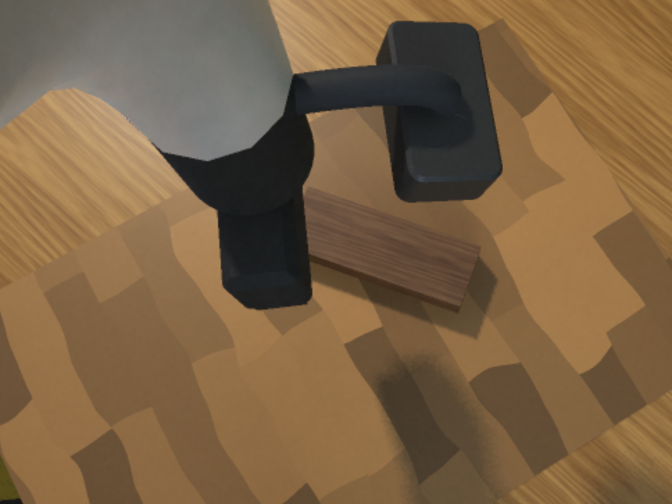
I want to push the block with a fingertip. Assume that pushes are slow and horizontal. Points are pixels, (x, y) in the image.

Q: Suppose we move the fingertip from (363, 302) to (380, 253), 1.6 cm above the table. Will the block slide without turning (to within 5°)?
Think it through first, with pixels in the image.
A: In the image, it goes mostly up.
The center of mass is at (383, 250).
The push's line passes through the center of mass.
Pushing up, through the center of mass, slides it with almost no turn.
Answer: Yes
